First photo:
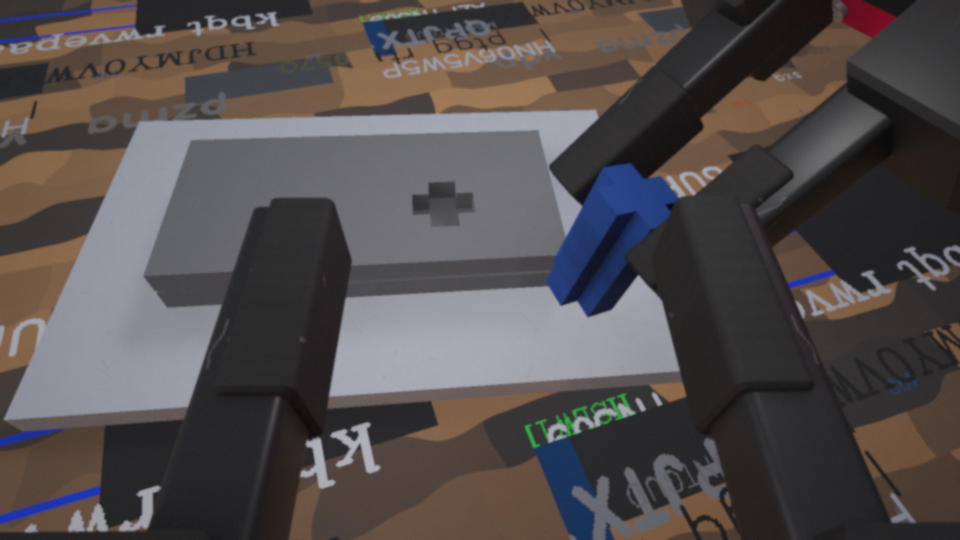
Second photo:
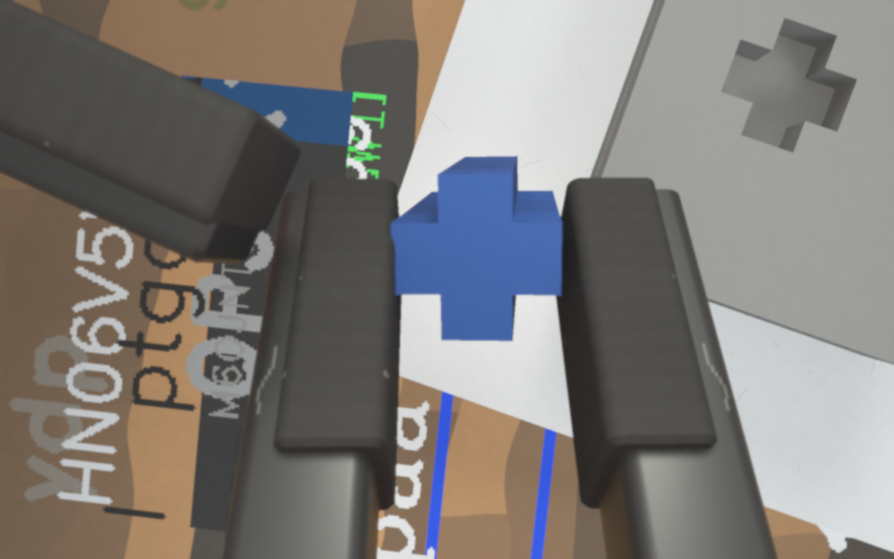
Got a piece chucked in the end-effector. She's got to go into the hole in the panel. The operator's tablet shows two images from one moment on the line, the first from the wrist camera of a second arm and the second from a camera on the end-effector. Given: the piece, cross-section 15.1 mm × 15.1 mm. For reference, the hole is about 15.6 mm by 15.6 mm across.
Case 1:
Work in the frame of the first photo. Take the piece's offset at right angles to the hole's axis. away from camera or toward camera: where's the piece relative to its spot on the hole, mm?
toward camera, 23.0 mm

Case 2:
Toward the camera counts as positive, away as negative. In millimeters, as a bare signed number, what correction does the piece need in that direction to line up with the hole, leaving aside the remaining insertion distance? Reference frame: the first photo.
-23.0

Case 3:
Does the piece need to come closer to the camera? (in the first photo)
No.

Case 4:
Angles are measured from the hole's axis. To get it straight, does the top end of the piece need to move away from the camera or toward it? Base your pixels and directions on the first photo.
Toward

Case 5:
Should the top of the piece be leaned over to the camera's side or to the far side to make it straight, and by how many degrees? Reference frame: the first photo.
To the camera's side, 2 degrees.

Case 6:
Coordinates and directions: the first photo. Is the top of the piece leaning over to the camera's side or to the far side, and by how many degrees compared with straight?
To the far side, 2 degrees.

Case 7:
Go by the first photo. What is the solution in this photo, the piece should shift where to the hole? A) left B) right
A

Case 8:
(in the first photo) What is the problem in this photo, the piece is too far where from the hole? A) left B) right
B

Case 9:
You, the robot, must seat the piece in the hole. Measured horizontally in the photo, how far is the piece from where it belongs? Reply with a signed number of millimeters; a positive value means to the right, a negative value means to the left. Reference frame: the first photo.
+34.3 mm

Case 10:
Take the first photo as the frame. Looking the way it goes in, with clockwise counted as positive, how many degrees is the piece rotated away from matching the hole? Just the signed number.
-20

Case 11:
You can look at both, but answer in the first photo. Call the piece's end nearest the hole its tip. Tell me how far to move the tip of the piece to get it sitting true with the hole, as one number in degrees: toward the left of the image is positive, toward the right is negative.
-10°

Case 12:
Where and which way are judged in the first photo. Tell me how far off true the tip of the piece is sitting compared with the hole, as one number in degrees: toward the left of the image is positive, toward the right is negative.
10°
